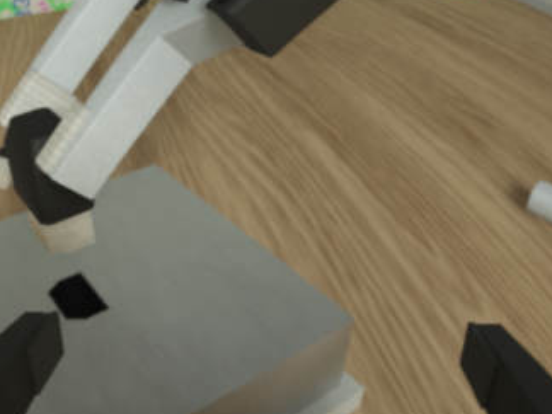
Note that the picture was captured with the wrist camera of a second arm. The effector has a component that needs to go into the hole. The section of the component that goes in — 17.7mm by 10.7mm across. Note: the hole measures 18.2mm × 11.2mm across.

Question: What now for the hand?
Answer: It's lined up and straight, so slide it straight in.

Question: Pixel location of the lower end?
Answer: (60, 233)

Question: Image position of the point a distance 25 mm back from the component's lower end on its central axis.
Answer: (42, 141)

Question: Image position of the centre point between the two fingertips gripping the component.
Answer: (39, 155)

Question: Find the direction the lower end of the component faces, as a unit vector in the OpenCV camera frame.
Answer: [0.03, 0.78, 0.63]

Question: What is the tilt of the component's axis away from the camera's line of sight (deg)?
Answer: 56°

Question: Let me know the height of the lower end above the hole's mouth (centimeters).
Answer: 2.11 cm

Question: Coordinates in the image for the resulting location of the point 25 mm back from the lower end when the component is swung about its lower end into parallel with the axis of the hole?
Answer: (42, 141)

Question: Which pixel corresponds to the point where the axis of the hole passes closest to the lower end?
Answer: (61, 233)

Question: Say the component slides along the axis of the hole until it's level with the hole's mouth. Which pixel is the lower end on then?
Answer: (74, 297)
